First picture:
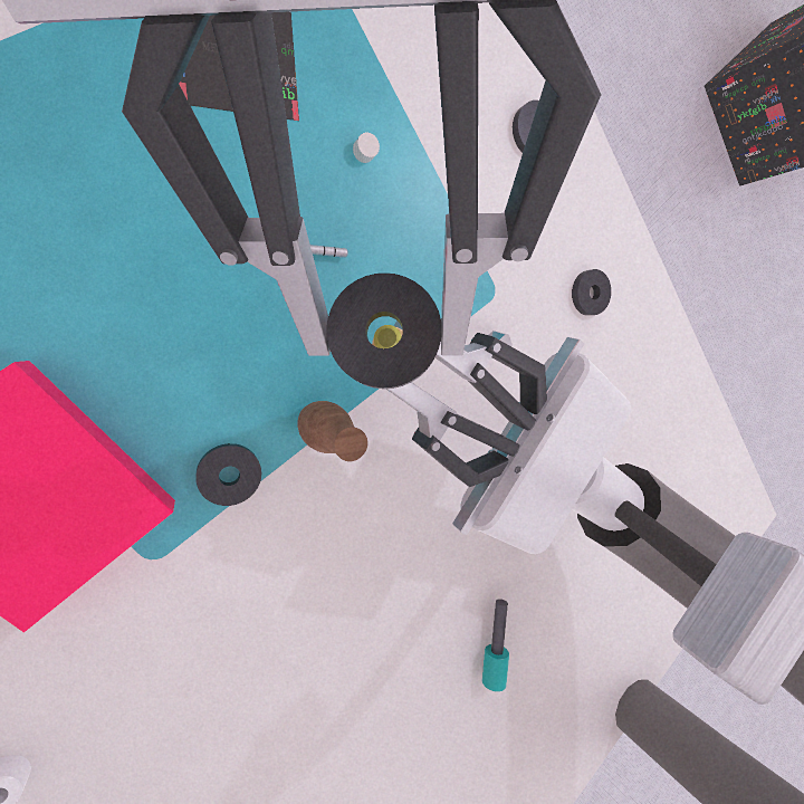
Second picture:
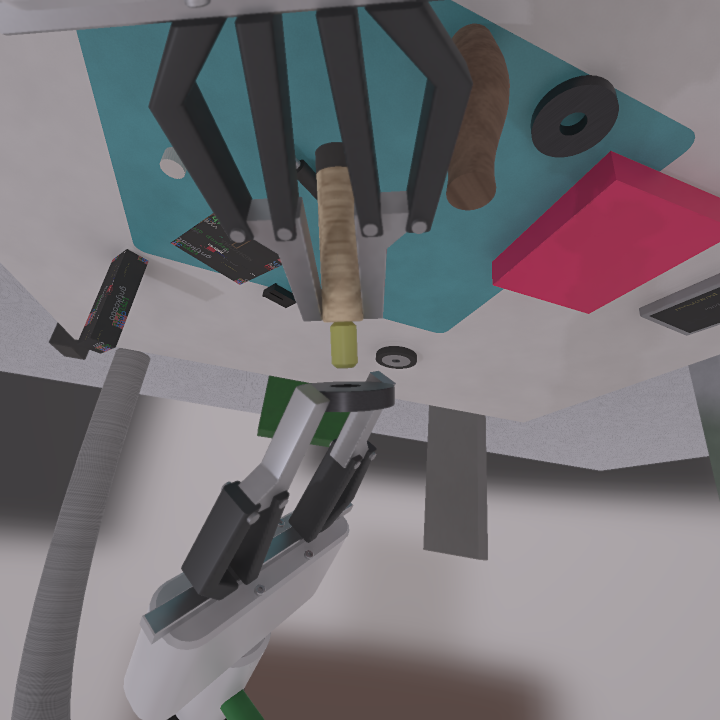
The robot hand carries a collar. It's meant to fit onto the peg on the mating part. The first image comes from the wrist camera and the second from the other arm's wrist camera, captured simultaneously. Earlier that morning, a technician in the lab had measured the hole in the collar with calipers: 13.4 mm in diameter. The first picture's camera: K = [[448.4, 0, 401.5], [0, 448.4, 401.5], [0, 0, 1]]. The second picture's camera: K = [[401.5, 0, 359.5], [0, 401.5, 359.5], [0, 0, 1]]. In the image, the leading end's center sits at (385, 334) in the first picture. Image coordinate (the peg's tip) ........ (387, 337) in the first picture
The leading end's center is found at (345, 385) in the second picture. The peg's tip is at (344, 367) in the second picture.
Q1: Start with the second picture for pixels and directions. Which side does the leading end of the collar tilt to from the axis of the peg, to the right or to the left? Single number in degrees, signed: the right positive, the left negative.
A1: +1.4

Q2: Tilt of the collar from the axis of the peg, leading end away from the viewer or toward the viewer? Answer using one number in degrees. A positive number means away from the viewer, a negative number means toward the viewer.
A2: +2.0

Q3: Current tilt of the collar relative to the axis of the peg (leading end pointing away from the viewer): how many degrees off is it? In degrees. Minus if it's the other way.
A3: +2.0

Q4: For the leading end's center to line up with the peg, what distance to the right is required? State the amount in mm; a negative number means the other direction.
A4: +0.1

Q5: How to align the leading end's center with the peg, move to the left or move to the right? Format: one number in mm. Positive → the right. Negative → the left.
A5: +0.1

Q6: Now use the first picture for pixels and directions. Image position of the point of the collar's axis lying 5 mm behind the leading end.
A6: (384, 331)

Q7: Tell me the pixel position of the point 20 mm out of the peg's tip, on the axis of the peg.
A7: (381, 327)

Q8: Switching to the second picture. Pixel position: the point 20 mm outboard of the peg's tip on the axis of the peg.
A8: (346, 414)

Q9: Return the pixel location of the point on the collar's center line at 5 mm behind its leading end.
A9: (345, 397)

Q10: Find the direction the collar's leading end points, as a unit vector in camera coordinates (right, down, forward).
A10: [-0.01, -1.00, -0.04]

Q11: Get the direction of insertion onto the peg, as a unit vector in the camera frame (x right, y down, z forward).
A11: [-0.04, -1.00, -0.07]

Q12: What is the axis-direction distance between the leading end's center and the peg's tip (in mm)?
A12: 7.7 mm

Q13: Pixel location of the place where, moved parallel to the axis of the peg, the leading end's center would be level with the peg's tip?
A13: (344, 367)

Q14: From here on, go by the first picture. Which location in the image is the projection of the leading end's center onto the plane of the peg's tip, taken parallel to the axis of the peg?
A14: (387, 337)
